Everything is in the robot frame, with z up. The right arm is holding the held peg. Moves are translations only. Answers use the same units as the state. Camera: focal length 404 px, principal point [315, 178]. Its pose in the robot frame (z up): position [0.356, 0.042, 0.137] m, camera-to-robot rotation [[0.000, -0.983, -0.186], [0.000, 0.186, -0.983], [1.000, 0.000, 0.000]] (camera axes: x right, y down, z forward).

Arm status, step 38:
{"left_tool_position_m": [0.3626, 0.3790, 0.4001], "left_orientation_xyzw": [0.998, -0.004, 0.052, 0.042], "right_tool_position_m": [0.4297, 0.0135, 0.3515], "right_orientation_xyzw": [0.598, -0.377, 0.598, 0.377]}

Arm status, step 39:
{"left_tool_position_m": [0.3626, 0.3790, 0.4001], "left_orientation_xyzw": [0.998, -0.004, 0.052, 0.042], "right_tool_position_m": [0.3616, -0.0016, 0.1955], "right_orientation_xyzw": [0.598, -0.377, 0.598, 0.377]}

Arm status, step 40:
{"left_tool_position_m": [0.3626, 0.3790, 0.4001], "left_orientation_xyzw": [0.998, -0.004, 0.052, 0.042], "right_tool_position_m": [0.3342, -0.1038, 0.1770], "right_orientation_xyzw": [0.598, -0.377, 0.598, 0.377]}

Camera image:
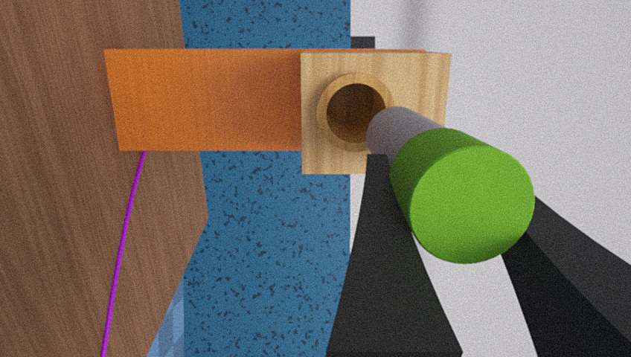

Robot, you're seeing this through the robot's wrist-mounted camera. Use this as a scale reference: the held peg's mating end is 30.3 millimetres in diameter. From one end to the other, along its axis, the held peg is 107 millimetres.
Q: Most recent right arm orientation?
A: [0.598, -0.377, 0.598, 0.377]

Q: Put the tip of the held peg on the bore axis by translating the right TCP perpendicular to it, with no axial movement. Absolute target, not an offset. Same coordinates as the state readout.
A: [0.3439, -0.1025, 0.1574]
